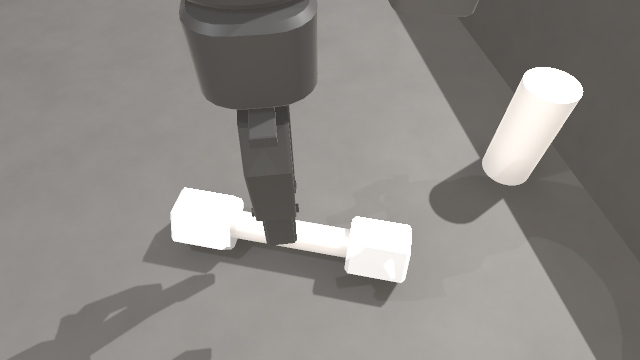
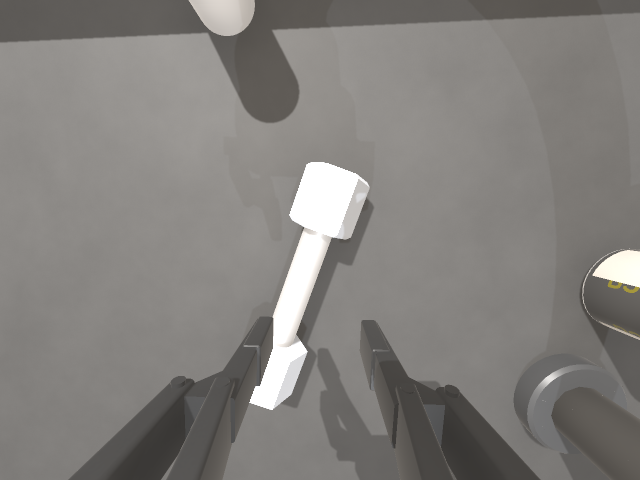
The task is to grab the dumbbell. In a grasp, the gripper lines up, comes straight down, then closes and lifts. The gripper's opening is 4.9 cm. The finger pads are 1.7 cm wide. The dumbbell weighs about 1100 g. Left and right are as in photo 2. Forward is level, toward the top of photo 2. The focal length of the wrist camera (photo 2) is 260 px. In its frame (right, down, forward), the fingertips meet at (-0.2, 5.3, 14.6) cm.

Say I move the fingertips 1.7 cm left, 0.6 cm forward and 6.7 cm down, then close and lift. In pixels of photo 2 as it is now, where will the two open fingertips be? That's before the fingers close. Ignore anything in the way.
(266, 286) and (327, 288)

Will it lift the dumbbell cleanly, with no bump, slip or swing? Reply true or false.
false

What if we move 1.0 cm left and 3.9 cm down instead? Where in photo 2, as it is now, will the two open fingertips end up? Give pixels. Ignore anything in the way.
(269, 306) and (337, 309)

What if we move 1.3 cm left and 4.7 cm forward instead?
(248, 250) and (338, 253)

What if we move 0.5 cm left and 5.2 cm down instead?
(278, 300) and (343, 302)

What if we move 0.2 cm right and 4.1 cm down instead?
(285, 305) and (354, 308)
